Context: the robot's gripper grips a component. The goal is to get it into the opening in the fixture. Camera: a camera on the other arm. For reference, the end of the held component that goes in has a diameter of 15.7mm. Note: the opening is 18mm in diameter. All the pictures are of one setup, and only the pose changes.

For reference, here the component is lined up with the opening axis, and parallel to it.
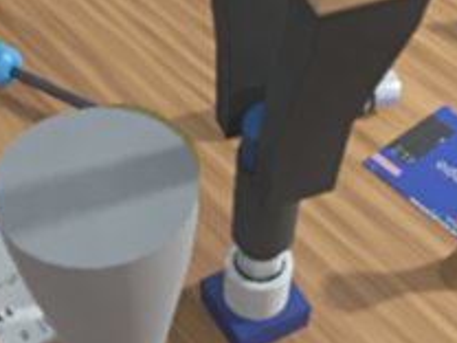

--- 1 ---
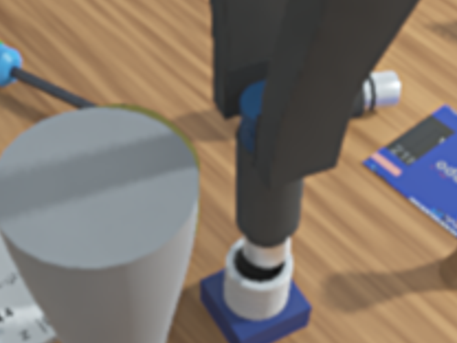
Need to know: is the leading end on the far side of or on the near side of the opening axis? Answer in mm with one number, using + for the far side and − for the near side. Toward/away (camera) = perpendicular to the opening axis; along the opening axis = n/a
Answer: 1.0
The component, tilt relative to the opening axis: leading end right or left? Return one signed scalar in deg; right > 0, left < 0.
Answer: 3
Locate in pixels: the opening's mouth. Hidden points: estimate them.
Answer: [259, 261]
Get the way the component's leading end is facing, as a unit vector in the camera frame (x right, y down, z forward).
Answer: [0.05, 0.60, 0.80]

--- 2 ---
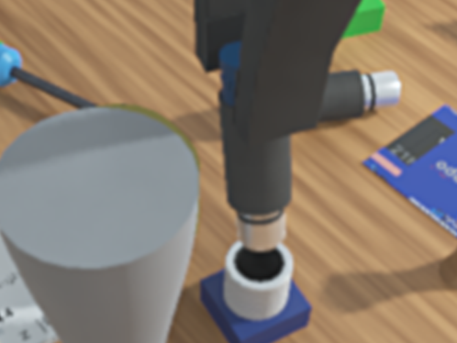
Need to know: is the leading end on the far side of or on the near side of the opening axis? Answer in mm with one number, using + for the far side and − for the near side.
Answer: 0.7
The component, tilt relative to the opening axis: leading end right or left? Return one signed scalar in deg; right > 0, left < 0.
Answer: 8
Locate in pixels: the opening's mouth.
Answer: [259, 261]
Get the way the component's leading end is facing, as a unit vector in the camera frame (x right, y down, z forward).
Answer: [0.10, 0.75, 0.65]

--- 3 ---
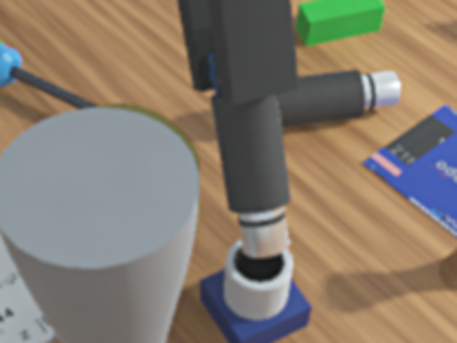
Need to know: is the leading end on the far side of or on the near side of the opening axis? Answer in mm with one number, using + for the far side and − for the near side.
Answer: 1.0
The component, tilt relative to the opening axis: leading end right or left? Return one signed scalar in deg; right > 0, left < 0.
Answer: 14
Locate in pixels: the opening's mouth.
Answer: [259, 261]
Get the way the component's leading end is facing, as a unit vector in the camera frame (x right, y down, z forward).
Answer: [0.17, 0.91, 0.38]

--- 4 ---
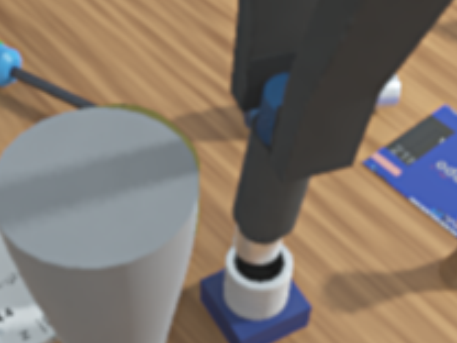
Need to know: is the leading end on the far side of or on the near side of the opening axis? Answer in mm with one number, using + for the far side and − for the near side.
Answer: -0.9
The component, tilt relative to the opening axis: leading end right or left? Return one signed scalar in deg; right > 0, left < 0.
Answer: -6
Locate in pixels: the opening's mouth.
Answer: [259, 261]
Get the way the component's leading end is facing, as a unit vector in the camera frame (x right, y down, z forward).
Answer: [-0.10, 0.59, 0.80]

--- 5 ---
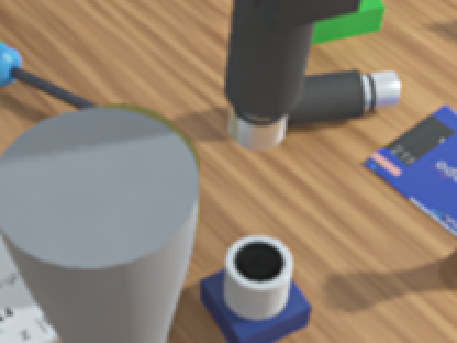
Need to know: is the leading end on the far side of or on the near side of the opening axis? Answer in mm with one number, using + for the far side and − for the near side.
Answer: 2.3
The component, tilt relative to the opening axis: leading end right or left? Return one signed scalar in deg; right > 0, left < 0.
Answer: -2
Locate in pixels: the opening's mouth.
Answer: [259, 261]
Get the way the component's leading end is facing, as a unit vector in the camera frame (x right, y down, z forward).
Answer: [-0.03, 0.55, 0.84]

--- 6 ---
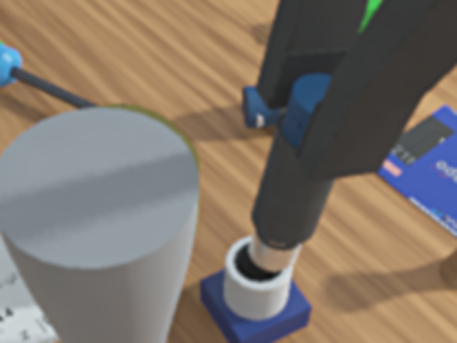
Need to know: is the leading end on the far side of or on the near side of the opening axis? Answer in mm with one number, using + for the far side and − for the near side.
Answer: -5.2
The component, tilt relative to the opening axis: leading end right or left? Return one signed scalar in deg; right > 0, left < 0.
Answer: -7
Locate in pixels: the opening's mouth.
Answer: [259, 261]
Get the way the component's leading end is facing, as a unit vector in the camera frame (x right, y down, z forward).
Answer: [-0.13, 0.62, 0.78]

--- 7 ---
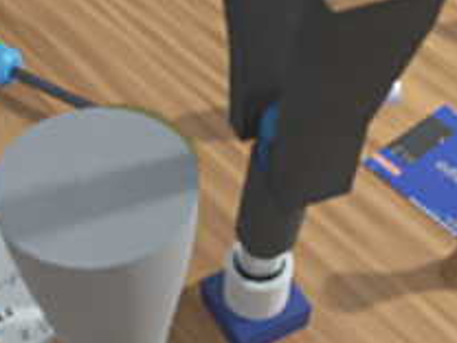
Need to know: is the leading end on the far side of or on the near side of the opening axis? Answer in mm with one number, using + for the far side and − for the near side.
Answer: 0.2
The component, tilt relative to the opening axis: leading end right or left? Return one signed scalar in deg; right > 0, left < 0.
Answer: -5
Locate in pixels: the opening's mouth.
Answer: [259, 261]
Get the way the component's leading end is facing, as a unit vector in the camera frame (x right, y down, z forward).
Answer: [-0.07, 0.53, 0.84]
